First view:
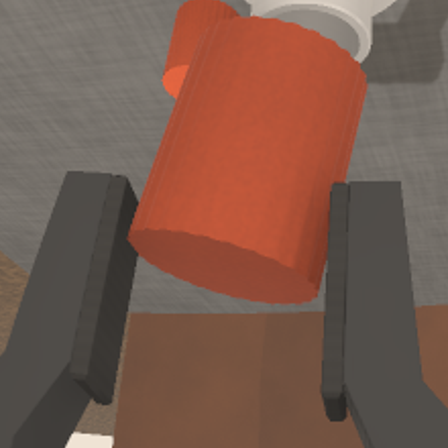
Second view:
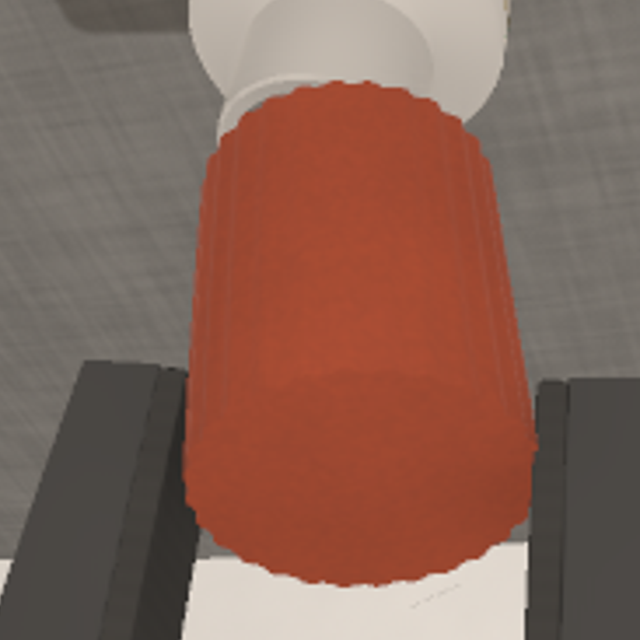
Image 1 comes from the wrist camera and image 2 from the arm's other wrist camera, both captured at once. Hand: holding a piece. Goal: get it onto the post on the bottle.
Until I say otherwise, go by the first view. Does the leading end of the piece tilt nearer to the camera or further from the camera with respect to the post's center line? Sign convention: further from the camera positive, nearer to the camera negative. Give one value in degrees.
-6
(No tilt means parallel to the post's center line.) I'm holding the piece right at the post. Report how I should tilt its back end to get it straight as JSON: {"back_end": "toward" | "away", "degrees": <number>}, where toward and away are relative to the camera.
{"back_end": "toward", "degrees": 6}
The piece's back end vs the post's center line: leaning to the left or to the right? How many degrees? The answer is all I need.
left, 10°
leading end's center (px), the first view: [281, 68]
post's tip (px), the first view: [309, 42]
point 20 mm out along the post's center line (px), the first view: [298, 170]
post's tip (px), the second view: [316, 154]
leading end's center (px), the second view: [348, 199]
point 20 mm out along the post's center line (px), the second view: [273, 347]
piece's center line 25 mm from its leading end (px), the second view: [360, 444]
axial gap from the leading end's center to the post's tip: 4.7 mm
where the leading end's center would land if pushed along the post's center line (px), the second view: [356, 157]
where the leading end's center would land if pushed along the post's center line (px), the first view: [284, 41]
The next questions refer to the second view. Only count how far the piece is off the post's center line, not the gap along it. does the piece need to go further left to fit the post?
yes
